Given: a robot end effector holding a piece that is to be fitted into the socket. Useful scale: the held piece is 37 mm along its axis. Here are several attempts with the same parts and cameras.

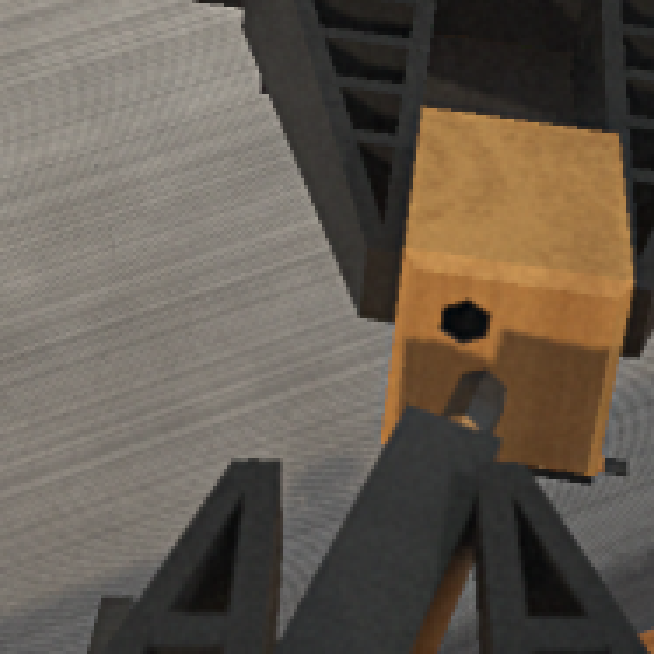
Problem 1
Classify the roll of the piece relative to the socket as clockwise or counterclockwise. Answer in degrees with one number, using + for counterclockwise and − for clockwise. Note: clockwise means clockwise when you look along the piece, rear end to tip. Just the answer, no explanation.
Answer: 0
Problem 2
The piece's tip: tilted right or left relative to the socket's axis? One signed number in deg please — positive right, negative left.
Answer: 16
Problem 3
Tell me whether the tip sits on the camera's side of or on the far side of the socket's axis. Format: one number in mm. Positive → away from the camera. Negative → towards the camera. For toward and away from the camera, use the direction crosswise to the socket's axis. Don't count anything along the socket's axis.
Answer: 0.3
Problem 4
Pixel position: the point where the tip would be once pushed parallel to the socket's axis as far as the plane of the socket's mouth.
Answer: [487, 326]

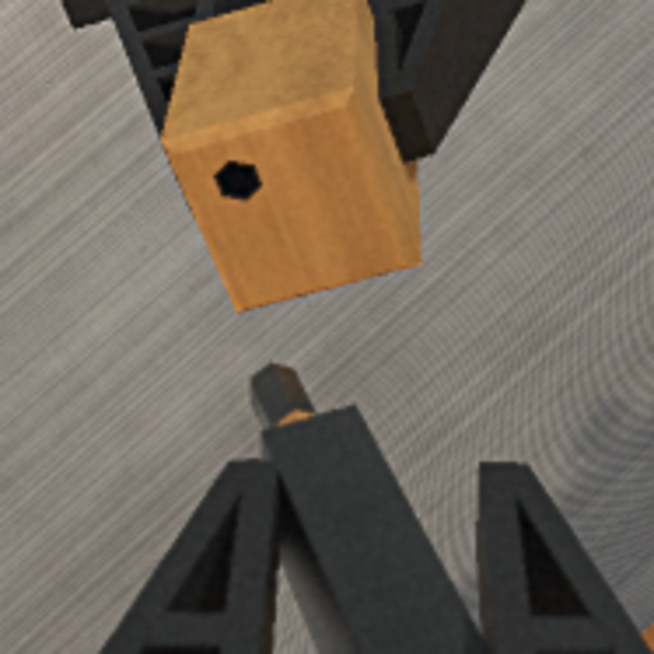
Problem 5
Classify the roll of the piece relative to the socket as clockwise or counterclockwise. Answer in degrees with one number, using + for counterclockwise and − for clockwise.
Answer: -18
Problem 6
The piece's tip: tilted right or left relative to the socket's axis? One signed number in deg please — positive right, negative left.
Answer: -22
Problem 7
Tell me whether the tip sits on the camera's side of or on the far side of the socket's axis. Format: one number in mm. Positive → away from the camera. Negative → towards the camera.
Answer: 1.7
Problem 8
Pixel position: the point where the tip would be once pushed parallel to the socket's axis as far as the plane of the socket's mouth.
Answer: [288, 200]

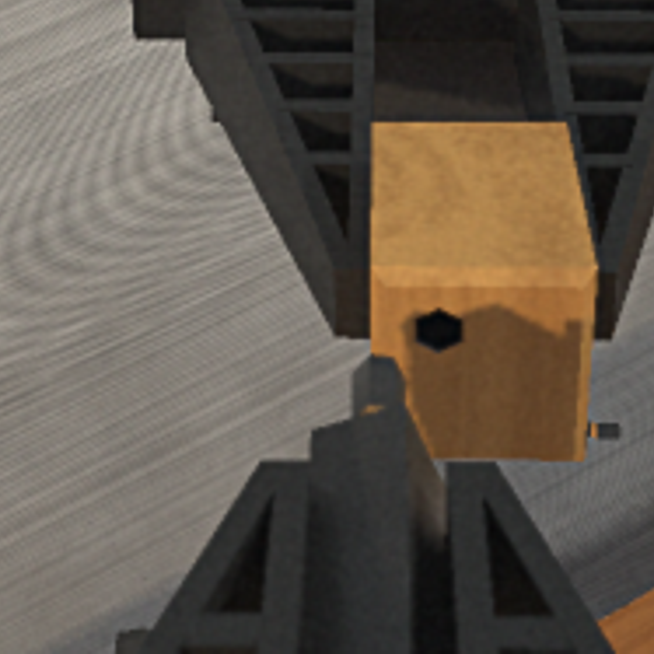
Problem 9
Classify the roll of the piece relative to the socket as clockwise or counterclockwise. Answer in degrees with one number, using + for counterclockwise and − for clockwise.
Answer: 21
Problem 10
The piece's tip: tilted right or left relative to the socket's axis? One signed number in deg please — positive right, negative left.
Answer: 0
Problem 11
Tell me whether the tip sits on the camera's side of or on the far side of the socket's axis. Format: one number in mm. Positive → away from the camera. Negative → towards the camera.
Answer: -2.8
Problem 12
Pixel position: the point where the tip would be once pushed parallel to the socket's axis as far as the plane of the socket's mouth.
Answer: [378, 306]

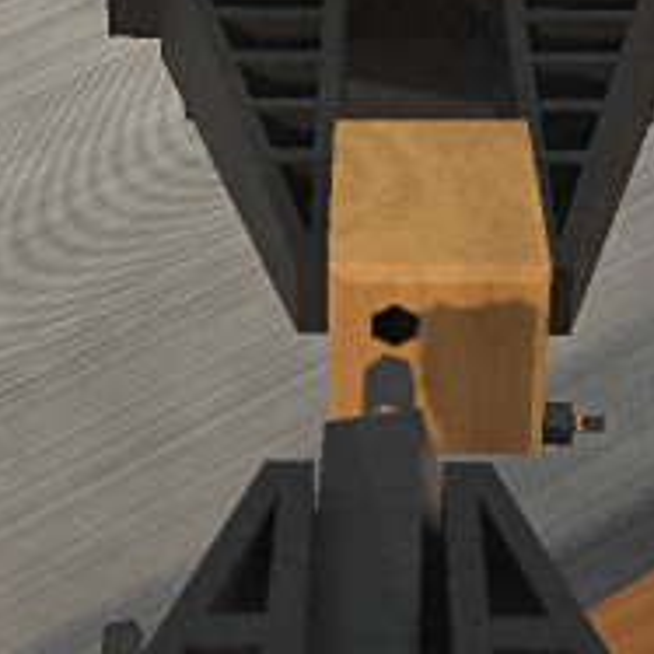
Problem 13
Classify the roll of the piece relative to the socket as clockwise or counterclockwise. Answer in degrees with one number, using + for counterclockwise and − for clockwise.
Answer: 13
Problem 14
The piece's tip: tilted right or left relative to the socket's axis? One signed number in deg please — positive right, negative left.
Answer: 2
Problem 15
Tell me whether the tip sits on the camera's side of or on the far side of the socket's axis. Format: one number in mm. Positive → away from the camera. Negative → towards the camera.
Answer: -3.6
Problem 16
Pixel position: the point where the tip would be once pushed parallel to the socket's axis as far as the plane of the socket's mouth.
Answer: [389, 295]

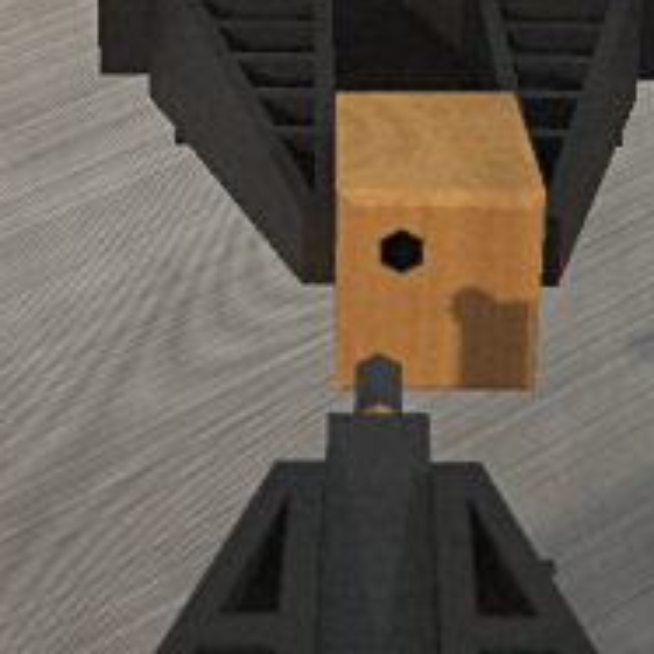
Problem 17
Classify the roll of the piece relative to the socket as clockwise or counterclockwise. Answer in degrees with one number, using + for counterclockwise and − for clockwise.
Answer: 1
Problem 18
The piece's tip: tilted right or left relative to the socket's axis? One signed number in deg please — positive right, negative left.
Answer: 3
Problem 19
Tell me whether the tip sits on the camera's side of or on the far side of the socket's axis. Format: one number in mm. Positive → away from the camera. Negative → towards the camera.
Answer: -0.9
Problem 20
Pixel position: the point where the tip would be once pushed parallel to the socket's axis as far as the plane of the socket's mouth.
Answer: [369, 246]

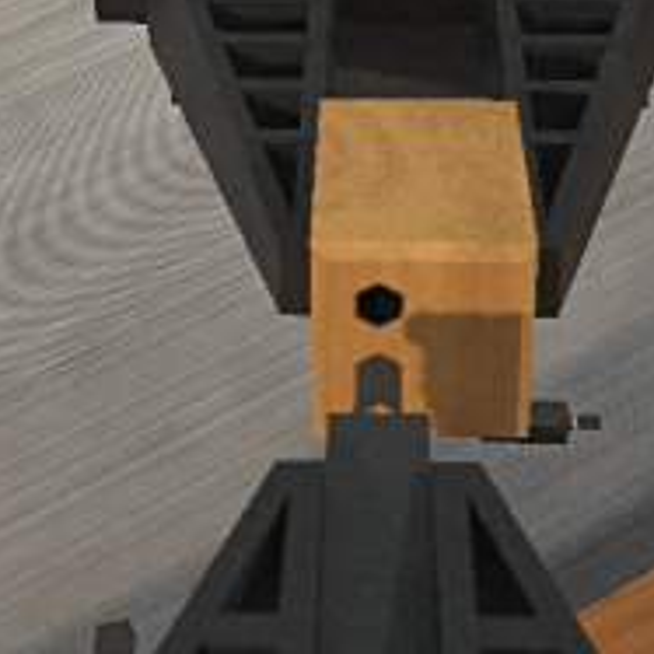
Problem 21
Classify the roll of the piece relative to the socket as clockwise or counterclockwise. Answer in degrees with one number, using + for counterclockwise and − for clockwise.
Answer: 0
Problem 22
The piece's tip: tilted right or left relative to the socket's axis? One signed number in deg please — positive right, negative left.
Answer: 0
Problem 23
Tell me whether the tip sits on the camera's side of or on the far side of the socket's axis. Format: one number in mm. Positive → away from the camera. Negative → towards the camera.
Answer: 0.0
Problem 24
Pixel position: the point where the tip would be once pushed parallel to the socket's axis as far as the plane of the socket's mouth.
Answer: [378, 305]

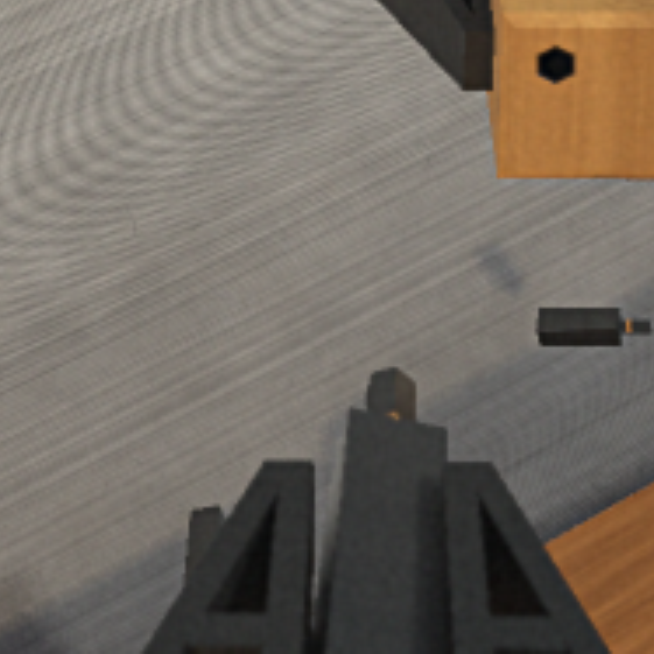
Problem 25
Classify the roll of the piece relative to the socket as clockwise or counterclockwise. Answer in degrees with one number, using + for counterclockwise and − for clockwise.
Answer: -12
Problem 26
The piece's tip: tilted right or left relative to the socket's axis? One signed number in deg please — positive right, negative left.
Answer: 2
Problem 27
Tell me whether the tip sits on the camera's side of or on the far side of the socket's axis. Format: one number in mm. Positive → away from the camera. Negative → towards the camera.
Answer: 1.4
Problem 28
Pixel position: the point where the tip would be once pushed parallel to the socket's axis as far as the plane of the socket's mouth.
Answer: [388, 91]

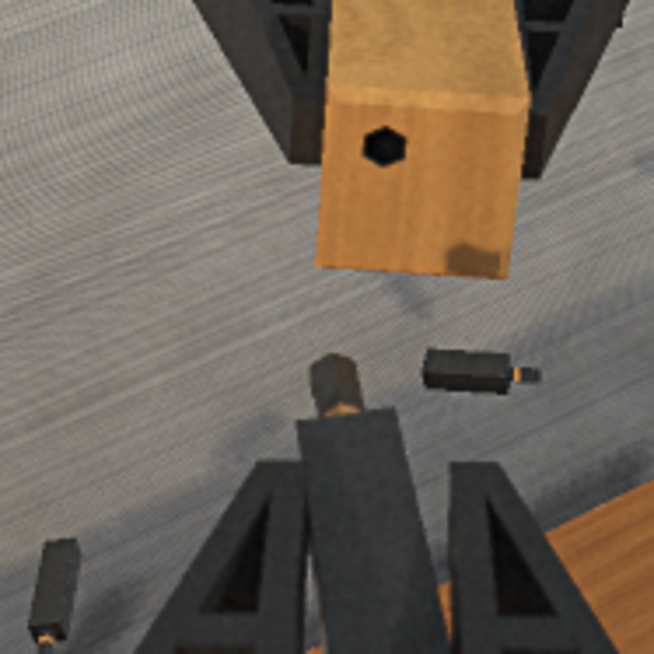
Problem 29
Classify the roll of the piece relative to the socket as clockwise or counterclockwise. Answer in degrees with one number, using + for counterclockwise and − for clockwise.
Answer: 7
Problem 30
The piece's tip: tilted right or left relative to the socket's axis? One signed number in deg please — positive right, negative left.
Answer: -9
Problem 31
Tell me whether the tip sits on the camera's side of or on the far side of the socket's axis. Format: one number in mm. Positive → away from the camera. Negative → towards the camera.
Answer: 4.6
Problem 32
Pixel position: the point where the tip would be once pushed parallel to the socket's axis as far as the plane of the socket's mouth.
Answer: [340, 183]
